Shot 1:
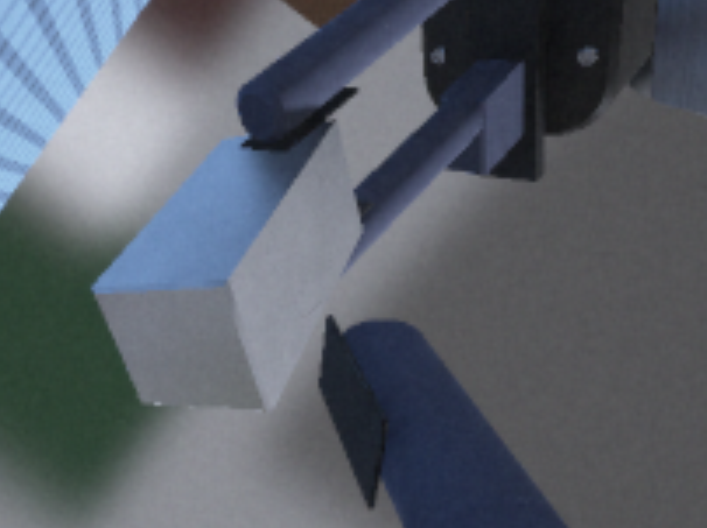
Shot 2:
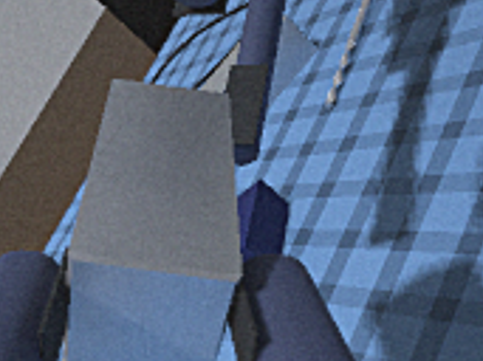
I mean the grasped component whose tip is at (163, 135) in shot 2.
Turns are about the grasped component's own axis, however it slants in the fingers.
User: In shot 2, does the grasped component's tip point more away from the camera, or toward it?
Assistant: away
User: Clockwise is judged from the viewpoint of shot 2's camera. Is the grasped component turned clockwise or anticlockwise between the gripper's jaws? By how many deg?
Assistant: clockwise, 6 deg
